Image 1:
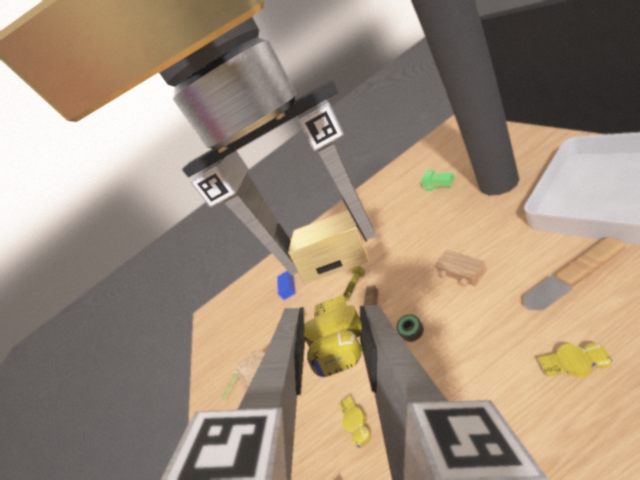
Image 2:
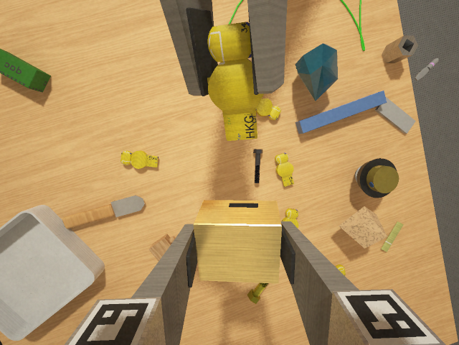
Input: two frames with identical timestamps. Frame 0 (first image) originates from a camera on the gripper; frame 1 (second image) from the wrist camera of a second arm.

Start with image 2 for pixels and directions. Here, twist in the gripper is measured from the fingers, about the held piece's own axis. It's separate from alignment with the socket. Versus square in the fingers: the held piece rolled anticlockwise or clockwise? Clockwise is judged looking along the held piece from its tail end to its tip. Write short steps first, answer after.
Across its tip, its midline runs from (227, 139) to (256, 137)
Square in the fingers, that would run from (229, 137) to (256, 139)
So it's rolled about 21° anticlockwise
=> Anticlockwise
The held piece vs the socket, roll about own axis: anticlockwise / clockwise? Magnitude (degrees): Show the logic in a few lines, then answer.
Across its tip, its midline runs from (227, 139) to (256, 137)
Matched to the socket, that would run from (227, 139) to (256, 137)
So it's rolled about 0°
=> 0°
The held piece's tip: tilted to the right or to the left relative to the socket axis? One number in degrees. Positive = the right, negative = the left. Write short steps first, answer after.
Tip at (242, 138)
30 mm back along its center line: (235, 76)
If it were straight, that would be at (241, 75)
The difference has a component of 5.4 px to the left
At about 2.17 px/mm, that's 5.4 / 2.17 = 2.5 mm
Its tail end leans asin(2.5 / 30) = 5° that way, so its tip points to the right
=> 5
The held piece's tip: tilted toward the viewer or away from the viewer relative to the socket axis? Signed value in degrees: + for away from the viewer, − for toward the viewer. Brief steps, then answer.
If it were straight, the held piece would be seen about 76° from end-on
It's seen about 69° from end-on
Its tail end leans 76 - 69 = 7° toward the viewer, so its tip points away from the viewer
=> 7
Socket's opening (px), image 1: (329, 267)
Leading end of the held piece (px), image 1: (330, 302)
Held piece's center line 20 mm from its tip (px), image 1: (331, 322)
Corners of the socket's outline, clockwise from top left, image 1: (315, 268), (340, 259), (343, 266), (318, 275)
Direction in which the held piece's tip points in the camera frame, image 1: [-0.03, -0.23, 0.97]
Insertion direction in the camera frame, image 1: [-0.01, -0.37, 0.93]
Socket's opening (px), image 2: (243, 205)
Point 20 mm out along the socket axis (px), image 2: (243, 173)
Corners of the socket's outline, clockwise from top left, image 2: (229, 202), (258, 203), (258, 207), (228, 207)
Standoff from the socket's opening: 39.4 mm
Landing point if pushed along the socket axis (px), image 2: (243, 205)
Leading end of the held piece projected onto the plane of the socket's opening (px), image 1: (329, 267)
